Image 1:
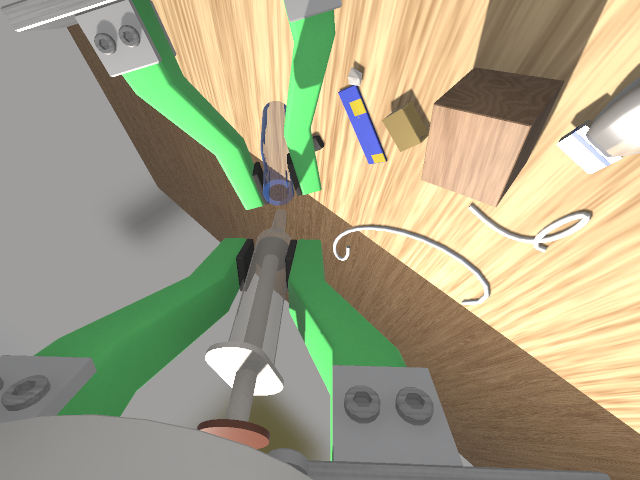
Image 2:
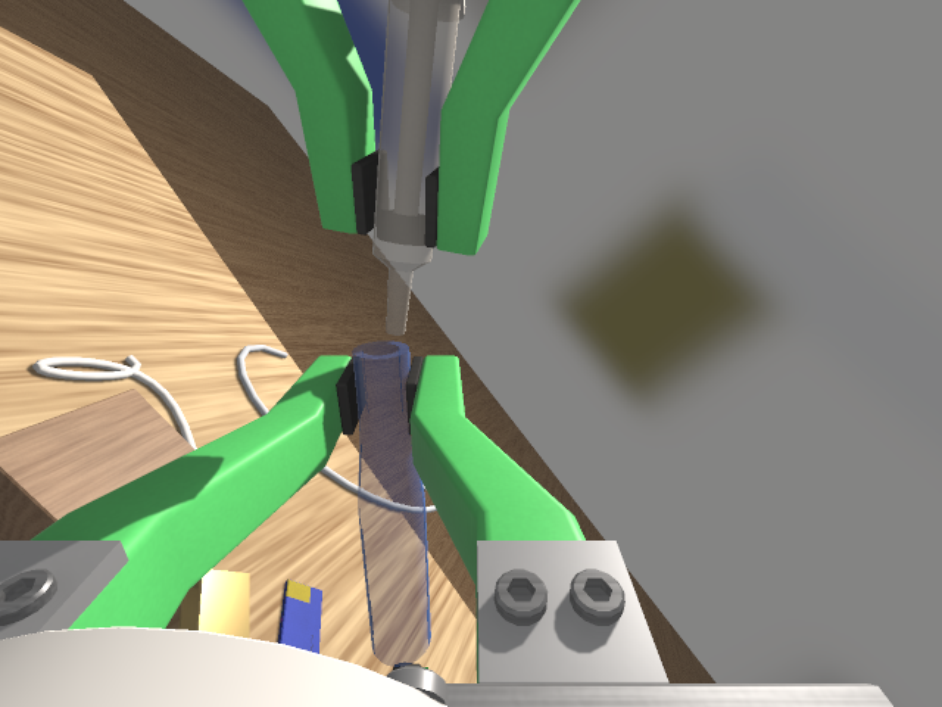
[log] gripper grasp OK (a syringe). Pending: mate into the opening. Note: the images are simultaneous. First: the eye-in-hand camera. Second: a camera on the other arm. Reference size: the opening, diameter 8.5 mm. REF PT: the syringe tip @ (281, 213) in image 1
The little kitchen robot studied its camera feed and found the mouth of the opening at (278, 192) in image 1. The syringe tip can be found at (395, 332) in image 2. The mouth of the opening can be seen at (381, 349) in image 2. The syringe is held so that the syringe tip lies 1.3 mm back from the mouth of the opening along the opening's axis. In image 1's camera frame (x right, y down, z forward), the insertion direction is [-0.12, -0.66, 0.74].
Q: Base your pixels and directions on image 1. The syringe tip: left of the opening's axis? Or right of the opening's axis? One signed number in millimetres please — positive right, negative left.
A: 1
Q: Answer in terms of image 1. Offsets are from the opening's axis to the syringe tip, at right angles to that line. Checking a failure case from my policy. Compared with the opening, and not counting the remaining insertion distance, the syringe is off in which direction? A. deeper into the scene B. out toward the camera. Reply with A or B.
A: A
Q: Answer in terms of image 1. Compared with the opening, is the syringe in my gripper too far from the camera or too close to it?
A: It's too far from the camera.
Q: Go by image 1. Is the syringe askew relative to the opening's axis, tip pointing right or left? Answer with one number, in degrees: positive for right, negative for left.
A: 8.6
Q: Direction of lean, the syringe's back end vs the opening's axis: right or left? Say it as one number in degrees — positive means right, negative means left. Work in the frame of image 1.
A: -8.6
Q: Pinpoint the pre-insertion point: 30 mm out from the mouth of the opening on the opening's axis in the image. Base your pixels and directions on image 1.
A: (279, 239)
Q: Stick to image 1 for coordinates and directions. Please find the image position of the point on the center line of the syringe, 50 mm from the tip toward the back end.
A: (261, 306)
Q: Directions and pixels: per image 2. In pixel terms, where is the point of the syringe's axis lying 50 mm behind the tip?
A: (415, 112)
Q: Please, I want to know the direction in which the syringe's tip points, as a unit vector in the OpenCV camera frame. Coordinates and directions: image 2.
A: [-0.14, 0.92, 0.37]
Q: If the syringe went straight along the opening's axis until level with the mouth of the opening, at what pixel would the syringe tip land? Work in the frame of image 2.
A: (395, 337)
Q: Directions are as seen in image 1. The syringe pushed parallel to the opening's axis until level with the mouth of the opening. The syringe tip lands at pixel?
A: (281, 211)
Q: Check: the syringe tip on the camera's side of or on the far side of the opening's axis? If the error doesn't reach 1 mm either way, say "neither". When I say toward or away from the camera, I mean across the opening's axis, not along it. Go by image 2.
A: Far side
